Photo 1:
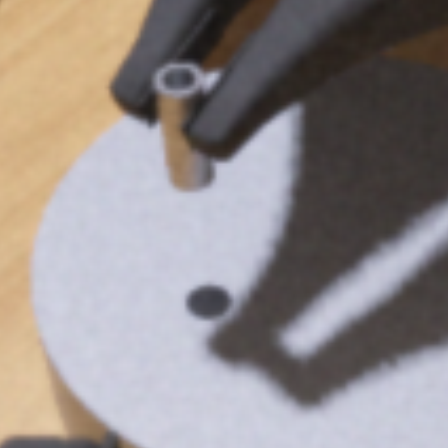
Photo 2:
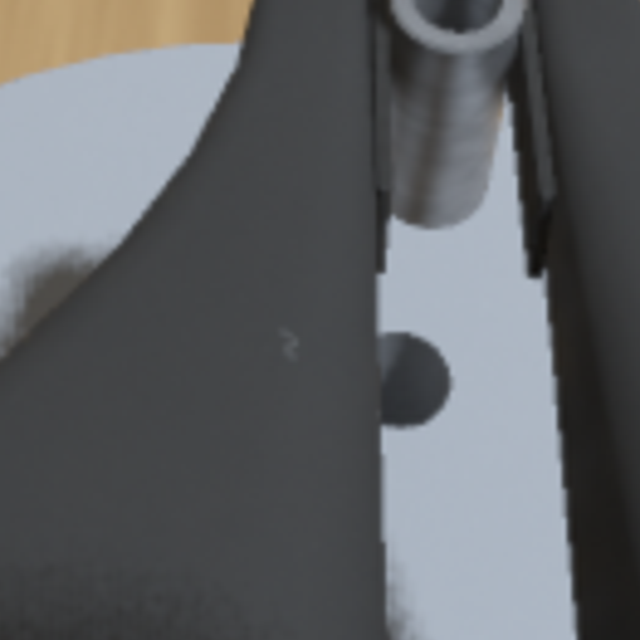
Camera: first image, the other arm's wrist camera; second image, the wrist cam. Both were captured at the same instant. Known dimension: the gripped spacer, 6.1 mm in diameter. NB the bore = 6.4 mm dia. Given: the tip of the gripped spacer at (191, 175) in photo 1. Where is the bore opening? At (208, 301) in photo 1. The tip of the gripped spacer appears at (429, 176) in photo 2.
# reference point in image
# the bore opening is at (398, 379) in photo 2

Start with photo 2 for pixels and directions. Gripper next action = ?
It's lined up and straight, so guide it straight in.
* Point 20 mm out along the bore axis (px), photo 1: (194, 196)
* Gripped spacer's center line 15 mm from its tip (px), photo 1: (179, 85)
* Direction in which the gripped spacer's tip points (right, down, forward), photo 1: [-0.05, 0.61, 0.79]
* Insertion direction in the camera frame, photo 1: [-0.04, 0.61, 0.79]
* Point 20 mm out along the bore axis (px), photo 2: (424, 217)
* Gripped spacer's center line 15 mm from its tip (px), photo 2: (455, 8)
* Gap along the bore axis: 24.0 mm
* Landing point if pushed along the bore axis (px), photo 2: (397, 377)
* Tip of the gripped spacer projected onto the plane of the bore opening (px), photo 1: (208, 302)
